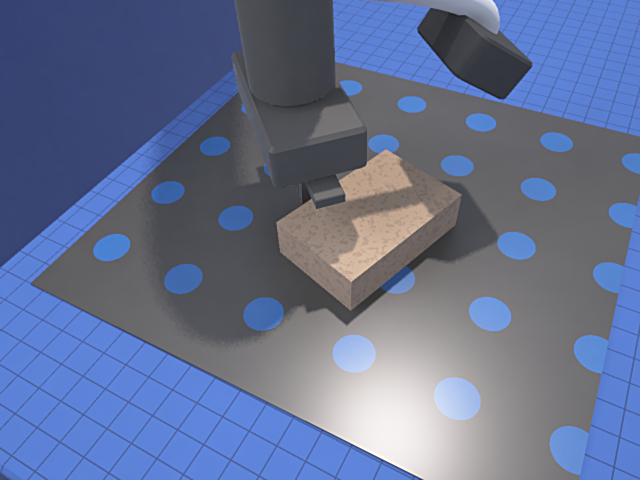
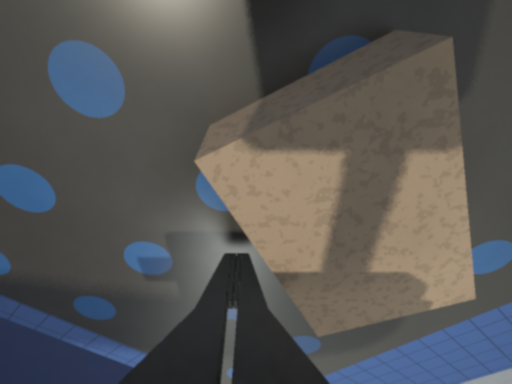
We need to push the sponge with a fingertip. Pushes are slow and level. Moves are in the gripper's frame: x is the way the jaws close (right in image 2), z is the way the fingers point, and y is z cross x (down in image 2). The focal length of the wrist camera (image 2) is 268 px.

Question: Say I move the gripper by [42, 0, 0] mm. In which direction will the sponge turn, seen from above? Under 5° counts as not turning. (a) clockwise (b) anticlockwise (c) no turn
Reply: b
